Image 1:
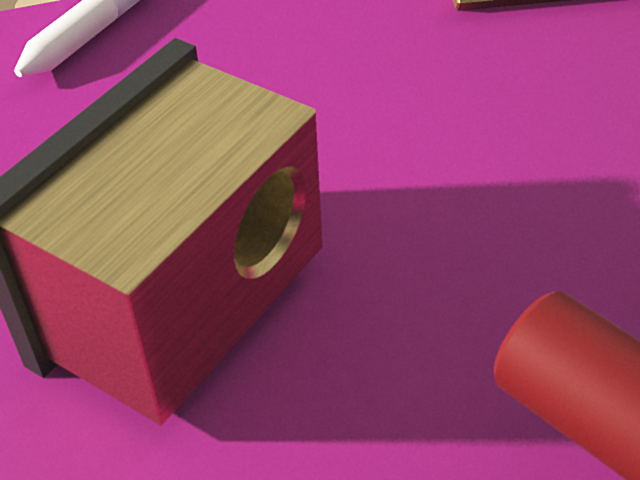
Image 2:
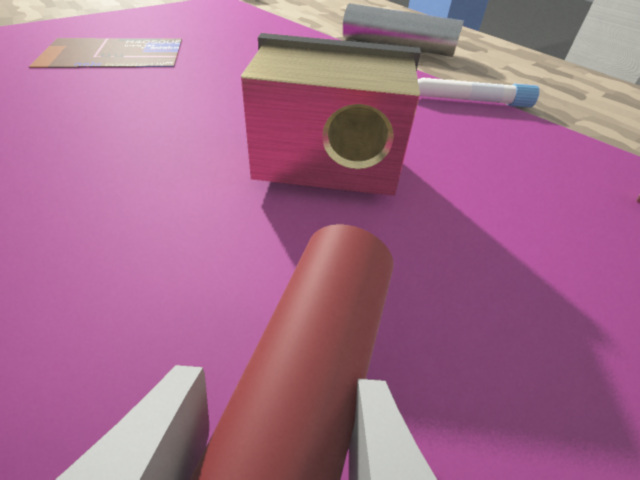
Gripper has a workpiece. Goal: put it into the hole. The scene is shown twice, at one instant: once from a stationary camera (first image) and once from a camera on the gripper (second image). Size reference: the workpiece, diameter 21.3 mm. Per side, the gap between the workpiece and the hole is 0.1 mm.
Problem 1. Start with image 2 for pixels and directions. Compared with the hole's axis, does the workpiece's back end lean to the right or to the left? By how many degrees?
Left, 12 deg
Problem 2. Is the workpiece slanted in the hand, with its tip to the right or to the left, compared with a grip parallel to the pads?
Right
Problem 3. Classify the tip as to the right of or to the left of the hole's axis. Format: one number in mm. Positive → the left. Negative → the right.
-1.0
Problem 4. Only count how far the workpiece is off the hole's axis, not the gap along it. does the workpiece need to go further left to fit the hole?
yes
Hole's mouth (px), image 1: (271, 223)
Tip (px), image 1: (526, 335)
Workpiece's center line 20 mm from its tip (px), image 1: (618, 398)
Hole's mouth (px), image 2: (357, 138)
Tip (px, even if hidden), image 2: (350, 254)
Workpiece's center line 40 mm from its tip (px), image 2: (291, 416)
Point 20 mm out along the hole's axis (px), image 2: (354, 170)
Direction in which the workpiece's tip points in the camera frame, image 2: [0.31, -0.66, 0.68]
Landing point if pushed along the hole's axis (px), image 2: (360, 137)
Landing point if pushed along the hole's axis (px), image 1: (273, 218)
